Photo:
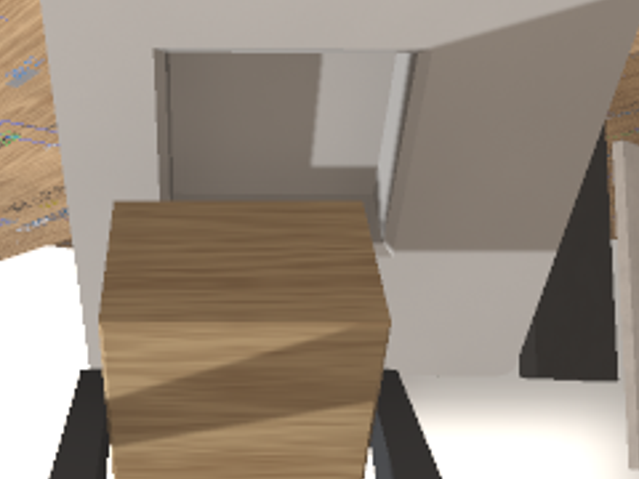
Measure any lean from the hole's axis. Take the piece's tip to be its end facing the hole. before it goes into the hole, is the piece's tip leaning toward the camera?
no

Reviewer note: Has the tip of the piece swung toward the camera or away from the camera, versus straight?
The tip has swung 5° away from the camera.

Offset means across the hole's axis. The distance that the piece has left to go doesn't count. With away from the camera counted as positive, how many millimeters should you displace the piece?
-12.7 mm

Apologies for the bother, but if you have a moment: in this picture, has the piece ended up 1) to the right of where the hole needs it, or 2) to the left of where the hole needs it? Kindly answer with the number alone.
2
